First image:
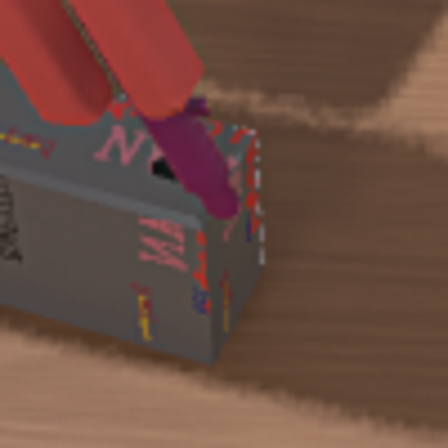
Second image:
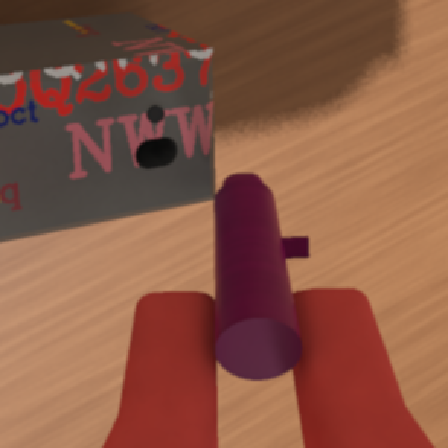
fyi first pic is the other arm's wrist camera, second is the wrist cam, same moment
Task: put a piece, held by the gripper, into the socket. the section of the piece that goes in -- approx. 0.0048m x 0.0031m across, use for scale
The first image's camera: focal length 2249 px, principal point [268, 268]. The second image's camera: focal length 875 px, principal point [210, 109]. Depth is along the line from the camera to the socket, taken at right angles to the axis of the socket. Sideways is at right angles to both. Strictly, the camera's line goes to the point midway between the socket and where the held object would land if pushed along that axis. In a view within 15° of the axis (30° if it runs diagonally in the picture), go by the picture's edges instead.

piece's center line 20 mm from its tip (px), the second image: [249, 259]
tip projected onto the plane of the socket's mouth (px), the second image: [238, 179]
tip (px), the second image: [242, 182]
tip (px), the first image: [227, 212]

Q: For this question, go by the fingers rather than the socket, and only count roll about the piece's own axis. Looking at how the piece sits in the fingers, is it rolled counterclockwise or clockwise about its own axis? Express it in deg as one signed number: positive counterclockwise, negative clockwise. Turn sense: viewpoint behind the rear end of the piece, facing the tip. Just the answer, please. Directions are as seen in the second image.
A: 2
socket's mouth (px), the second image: [156, 152]
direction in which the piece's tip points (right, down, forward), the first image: [0.42, 0.69, 0.59]
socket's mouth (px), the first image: [169, 169]

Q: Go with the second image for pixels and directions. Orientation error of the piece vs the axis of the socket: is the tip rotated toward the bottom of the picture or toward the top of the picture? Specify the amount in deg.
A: up, 17°

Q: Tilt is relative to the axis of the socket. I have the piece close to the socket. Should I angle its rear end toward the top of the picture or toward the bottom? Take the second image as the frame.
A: Top

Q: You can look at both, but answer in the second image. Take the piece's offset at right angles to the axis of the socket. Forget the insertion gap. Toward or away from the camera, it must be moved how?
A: Toward the camera

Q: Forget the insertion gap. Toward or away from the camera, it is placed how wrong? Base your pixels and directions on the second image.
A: Too far away from the camera
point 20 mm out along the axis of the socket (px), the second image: [235, 215]

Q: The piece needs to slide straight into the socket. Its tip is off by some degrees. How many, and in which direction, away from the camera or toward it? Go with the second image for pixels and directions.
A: 18 degrees, away from the camera.

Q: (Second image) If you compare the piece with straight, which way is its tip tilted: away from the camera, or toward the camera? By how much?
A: Away from the camera, 18 degrees
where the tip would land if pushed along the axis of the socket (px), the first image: [228, 217]
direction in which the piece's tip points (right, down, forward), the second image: [0.00, -0.29, 0.96]
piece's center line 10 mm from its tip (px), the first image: [192, 155]
